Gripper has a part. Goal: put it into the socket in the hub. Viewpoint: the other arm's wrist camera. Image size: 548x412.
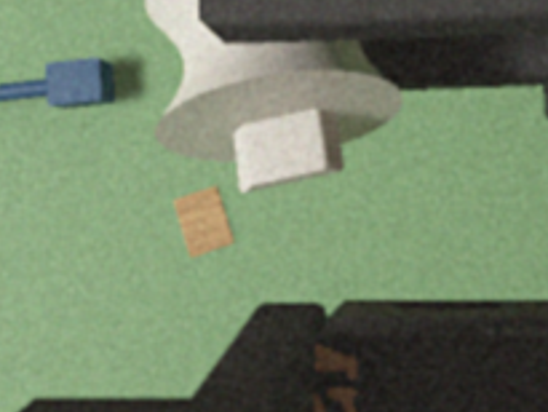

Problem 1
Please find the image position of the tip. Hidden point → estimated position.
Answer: (290, 179)
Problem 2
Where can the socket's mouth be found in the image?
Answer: (449, 305)
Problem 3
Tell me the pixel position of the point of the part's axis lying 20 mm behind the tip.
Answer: (274, 60)
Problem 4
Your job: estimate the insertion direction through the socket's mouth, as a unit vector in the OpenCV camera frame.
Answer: [0.00, 0.99, -0.10]
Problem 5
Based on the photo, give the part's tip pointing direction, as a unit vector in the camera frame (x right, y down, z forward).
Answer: [0.19, 0.90, -0.39]
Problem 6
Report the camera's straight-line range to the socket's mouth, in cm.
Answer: 14.6 cm
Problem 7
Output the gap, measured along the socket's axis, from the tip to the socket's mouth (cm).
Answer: 1.9 cm
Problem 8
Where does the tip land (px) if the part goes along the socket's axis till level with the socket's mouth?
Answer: (288, 310)
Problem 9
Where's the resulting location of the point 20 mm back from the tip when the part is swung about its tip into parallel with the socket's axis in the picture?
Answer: (292, 48)
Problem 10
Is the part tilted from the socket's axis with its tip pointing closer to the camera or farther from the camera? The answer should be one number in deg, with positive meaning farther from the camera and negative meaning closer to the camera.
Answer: -19
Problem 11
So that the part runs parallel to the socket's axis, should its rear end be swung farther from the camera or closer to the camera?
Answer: Closer
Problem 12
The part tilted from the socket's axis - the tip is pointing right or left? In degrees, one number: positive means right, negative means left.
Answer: 10
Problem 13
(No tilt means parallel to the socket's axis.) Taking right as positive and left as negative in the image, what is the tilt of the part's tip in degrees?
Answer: 10°
